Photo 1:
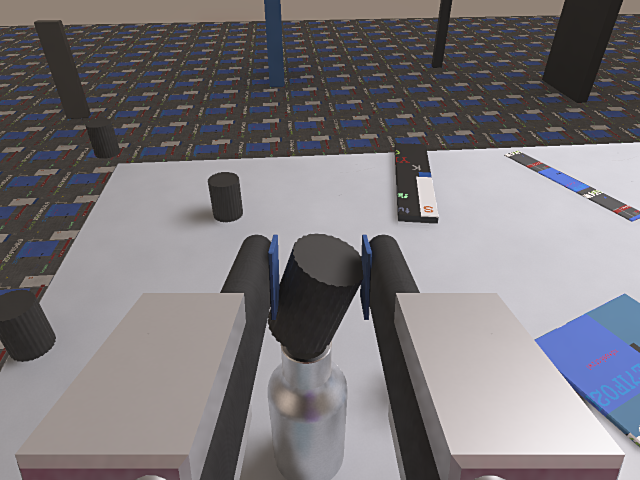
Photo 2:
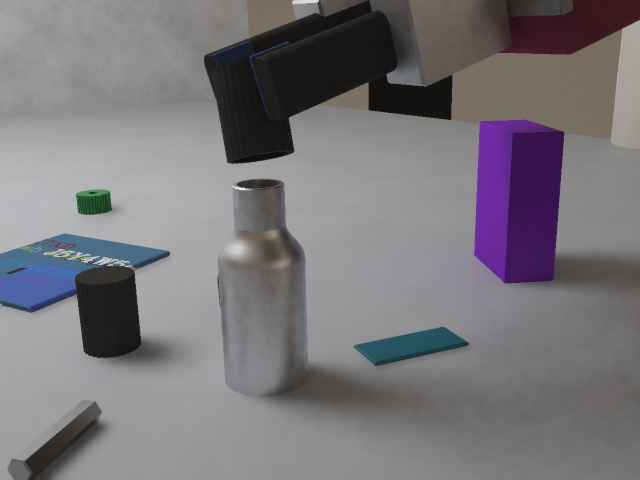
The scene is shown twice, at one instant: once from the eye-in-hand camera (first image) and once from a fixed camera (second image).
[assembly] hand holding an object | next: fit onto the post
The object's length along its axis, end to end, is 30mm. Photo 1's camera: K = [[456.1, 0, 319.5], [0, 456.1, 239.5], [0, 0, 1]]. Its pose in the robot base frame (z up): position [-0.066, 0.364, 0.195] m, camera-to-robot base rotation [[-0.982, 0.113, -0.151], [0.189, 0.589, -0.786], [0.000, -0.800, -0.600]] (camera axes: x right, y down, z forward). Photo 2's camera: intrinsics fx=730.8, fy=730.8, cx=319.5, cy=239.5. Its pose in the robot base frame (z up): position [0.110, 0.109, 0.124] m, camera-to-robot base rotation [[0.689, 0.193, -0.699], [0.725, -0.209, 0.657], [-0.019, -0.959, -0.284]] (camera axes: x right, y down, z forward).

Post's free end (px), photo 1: (306, 342)
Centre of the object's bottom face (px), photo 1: (300, 325)
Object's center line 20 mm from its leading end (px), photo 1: (319, 283)
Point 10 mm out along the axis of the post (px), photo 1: (305, 322)
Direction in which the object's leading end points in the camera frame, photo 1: [-0.31, 0.75, 0.58]
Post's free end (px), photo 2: (258, 183)
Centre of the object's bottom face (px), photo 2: (261, 157)
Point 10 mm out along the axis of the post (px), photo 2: (256, 154)
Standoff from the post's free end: 9.1 mm
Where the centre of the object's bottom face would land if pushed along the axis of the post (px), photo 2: (262, 184)
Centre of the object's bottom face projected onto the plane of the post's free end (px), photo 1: (301, 343)
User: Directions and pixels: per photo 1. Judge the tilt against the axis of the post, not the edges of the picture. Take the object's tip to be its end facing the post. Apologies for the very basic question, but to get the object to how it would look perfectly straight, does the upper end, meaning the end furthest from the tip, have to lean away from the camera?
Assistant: Yes
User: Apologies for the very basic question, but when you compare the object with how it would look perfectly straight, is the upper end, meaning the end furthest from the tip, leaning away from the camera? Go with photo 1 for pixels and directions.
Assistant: No
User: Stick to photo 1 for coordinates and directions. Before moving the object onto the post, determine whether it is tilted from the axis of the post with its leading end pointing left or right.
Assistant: Left
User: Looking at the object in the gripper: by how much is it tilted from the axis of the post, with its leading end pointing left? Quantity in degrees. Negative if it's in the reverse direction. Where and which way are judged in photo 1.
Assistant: 18
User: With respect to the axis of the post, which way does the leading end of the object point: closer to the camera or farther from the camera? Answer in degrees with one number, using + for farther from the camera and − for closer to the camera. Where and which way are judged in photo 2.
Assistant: -16
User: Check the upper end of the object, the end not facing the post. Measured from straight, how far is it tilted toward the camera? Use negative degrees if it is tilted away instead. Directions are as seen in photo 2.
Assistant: -16°
